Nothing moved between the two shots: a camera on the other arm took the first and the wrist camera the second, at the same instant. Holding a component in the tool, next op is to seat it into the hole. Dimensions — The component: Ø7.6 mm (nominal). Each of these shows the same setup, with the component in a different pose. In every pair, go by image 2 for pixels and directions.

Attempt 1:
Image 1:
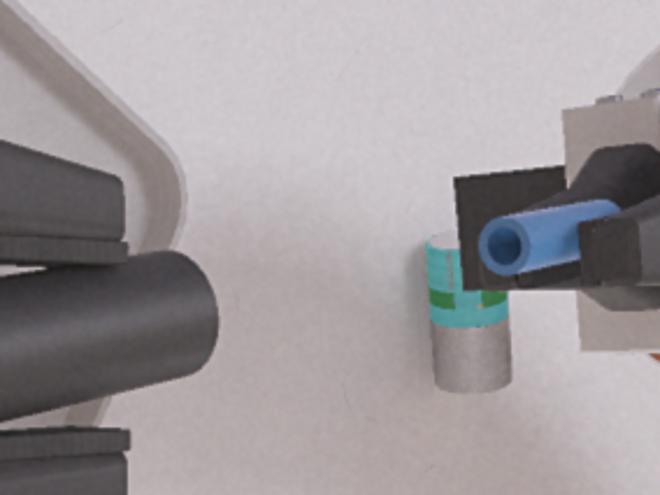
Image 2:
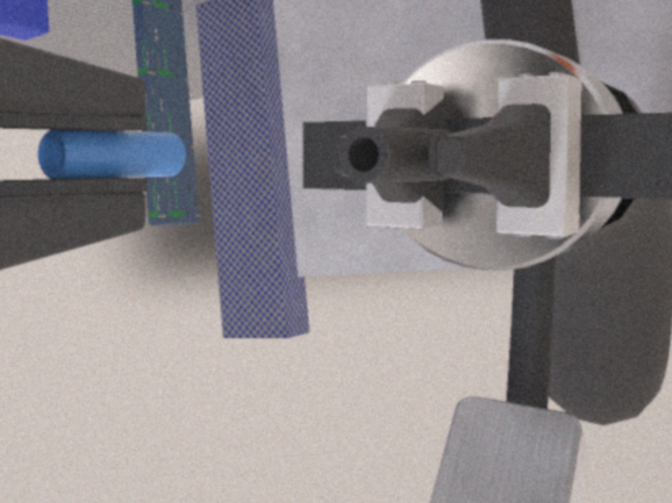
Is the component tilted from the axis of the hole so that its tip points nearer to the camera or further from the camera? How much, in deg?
0°

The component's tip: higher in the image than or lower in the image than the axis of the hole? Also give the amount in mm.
0.0 mm

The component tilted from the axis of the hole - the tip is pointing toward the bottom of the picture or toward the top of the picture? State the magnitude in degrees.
0°

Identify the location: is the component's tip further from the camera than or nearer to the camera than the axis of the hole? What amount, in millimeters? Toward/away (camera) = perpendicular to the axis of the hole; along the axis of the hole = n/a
0.0 mm
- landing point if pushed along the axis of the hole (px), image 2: (363, 154)
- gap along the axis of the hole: 61.7 mm

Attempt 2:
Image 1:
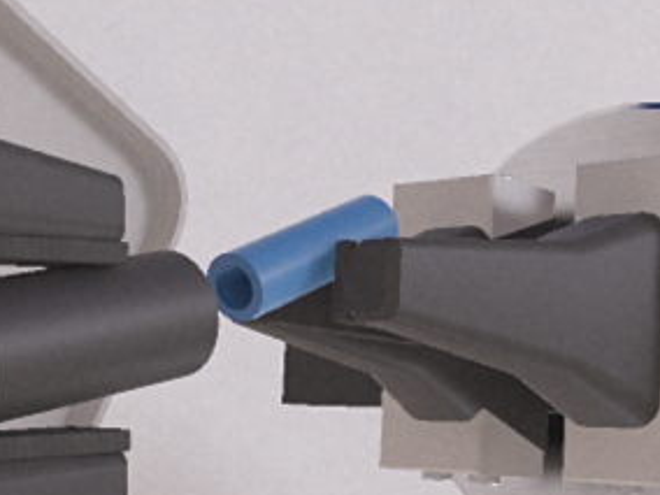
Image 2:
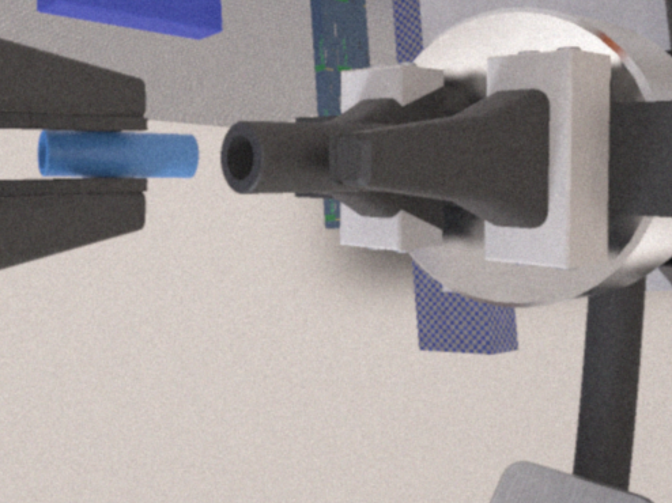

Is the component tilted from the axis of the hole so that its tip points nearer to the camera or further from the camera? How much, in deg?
nearer, 9°

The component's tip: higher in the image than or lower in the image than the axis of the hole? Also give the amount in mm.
higher, 0.2 mm

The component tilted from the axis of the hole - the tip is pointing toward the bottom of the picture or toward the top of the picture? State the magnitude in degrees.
down, 1°

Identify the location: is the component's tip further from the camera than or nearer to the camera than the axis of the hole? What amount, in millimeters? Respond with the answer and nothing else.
further, 1.4 mm
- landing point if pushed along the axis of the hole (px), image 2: (235, 156)
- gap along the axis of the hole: 9.5 mm

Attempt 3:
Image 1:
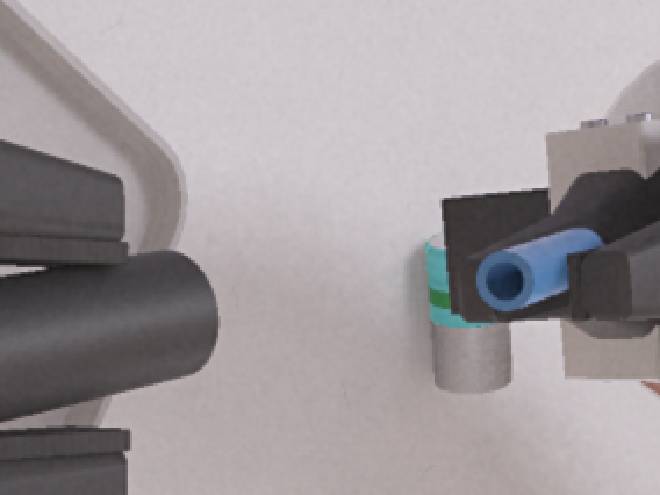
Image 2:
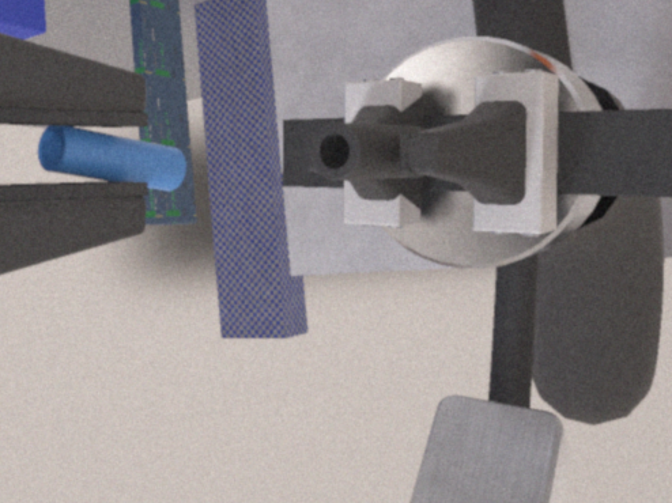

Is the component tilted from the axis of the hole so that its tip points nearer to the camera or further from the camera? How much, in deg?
nearer, 1°

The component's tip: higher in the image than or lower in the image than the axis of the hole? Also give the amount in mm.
lower, 3.4 mm

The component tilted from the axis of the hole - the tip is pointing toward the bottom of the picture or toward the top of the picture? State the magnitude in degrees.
down, 8°

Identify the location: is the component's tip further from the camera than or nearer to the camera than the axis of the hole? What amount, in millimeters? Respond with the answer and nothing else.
nearer, 3.9 mm
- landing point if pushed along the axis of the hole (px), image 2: (349, 166)
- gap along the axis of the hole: 55.8 mm
